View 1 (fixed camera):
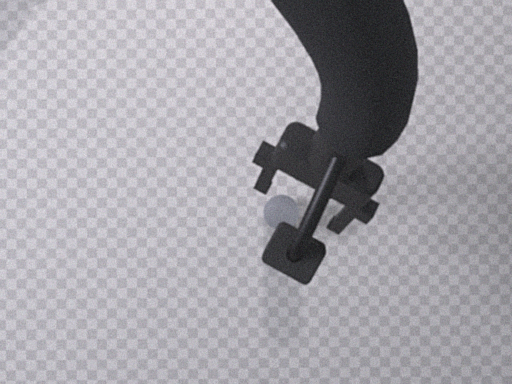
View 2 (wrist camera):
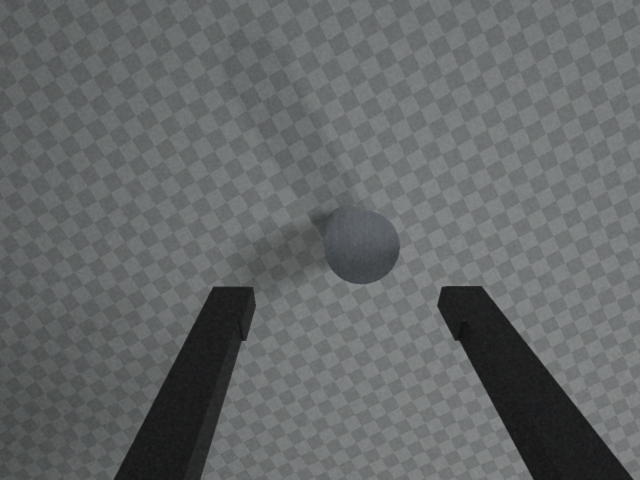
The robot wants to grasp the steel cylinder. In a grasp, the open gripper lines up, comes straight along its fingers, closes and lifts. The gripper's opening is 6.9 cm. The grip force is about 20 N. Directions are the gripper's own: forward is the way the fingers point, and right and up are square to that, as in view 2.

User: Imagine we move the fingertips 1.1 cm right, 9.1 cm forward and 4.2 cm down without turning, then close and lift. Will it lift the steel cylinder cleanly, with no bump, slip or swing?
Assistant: No.

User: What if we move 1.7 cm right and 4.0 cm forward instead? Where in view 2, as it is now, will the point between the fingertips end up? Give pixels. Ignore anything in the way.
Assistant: (374, 244)

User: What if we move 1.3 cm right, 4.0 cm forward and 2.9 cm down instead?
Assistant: (361, 291)

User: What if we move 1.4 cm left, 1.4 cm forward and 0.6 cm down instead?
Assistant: (311, 284)

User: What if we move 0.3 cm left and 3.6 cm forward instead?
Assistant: (334, 247)

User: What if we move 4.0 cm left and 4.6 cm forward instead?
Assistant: (261, 237)

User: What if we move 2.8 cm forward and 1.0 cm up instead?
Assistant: (342, 237)

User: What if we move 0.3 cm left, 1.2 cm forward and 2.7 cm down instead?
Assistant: (336, 326)

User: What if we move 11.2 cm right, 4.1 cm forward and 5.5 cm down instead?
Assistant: (527, 324)
